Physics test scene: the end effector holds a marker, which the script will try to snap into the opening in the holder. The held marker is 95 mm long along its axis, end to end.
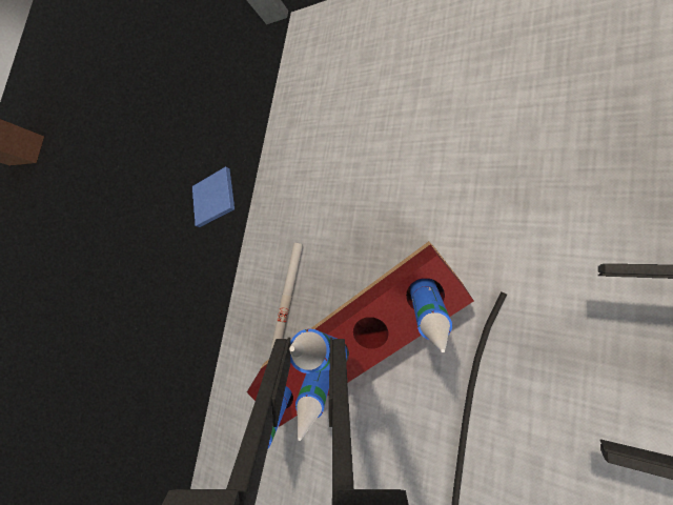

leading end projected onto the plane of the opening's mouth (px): [341, 329]
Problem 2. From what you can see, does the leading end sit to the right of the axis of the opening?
no
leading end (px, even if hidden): [334, 353]
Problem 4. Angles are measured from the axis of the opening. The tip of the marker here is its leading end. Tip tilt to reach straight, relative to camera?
33° toward the camera.
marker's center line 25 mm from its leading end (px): [327, 352]
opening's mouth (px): [370, 333]
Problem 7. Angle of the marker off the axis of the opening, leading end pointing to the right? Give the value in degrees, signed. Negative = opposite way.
7
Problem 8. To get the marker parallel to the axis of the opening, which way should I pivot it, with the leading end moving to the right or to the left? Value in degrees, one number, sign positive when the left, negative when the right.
7
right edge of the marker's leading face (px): [347, 356]
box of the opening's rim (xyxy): [353, 316, 388, 348]
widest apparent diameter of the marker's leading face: 27 px
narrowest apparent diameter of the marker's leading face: 25 px
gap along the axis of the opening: 31 mm
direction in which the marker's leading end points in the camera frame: [0.17, 0.32, 0.93]
